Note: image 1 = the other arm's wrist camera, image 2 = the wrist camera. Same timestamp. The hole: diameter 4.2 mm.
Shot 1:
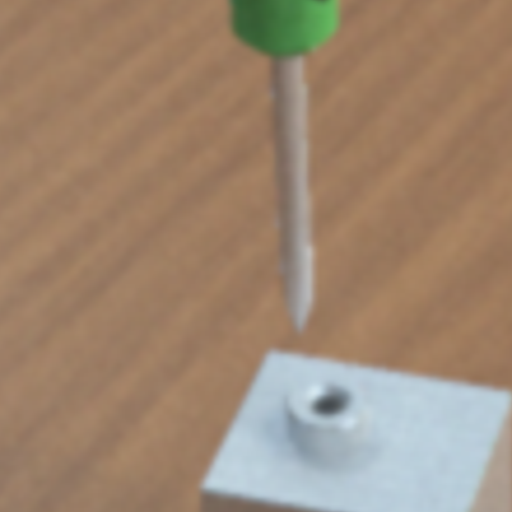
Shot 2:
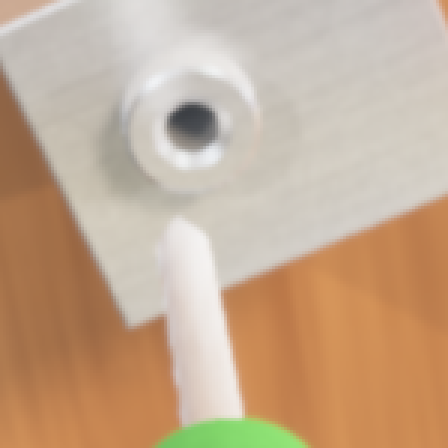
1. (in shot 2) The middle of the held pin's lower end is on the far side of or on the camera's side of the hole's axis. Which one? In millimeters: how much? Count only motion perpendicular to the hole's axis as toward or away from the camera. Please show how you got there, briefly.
Shot 2: leading end at [177, 220], hole at [193, 131]
Shot 1: leading end at [299, 330], hole at [327, 400]
Let g be the gap along the axis, d the offset away from shot 2's camera, and s the offset to the right in shot 2
s ≈ -2.3 mm
In shot 2 it looks 5.9 mm out along the axis: 0.36 g + 0.93 d + 0.02 s = 5.9
In shot 1 it looks 8.2 mm out along the axis: 0.76 g - 0.55 d - 0.34 s = 8.2
Solving: g = 11.2 mm, d = 2.0 mm
Answer: Far side, 2.0 mm

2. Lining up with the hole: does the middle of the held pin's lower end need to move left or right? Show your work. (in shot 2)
Leading end at [177, 220], hole at [193, 131]
Gap along the axis ≈ 11.2 mm
Pushed straight in, it lands at [167, 162]
Its miss has a component of 30.4 px left
Scale that way ≈ 13.41 px/mm
Offset = 30.4 / 13.41 = 2.3 mm
Answer: Right
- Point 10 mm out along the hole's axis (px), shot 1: [324, 335]
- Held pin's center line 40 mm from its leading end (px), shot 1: [284, 36]
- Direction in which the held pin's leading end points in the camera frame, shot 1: [-0.01, 0.72, 0.70]
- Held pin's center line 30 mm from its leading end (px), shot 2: [211, 412]
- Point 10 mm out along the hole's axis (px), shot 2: [203, 181]
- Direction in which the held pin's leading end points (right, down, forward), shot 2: [0.00, -0.46, 0.89]
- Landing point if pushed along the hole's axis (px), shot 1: [302, 404]

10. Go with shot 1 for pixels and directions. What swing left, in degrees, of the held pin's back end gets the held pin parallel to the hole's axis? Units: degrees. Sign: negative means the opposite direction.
0
